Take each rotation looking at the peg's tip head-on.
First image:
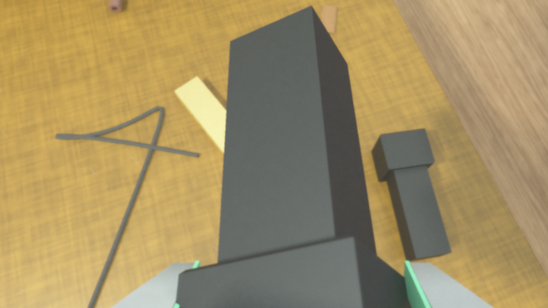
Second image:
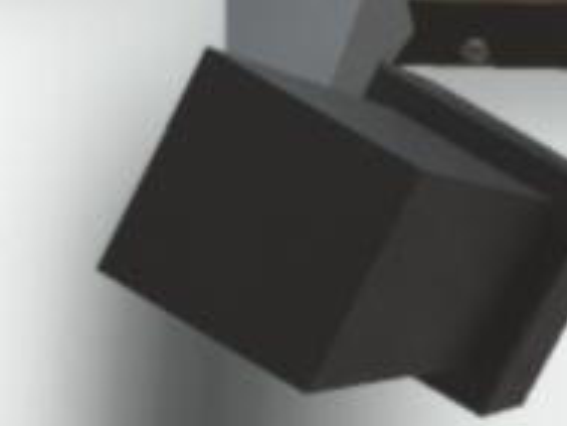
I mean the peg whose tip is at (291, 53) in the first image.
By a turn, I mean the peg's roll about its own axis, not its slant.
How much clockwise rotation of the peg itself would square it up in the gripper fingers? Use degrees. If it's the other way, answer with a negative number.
-27

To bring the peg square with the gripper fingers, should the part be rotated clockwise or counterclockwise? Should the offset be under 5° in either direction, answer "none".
counterclockwise

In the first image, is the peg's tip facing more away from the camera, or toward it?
away
